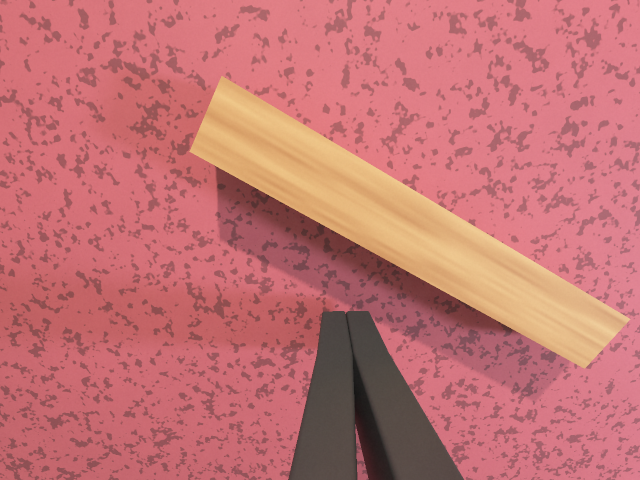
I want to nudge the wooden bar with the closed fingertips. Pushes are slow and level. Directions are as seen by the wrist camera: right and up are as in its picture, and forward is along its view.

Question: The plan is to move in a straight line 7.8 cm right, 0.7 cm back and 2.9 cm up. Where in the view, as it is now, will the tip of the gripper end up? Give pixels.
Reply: (553, 267)

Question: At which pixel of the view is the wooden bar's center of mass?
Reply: (416, 234)

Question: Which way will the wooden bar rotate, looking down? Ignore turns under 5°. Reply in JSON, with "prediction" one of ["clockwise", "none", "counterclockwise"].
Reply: {"prediction": "counterclockwise"}

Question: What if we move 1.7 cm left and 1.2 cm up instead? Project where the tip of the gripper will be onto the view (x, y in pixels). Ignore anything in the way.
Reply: (302, 307)

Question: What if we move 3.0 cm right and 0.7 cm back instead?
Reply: (426, 342)

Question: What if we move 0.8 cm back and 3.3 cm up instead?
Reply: (347, 257)

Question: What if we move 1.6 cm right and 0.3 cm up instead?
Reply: (385, 329)
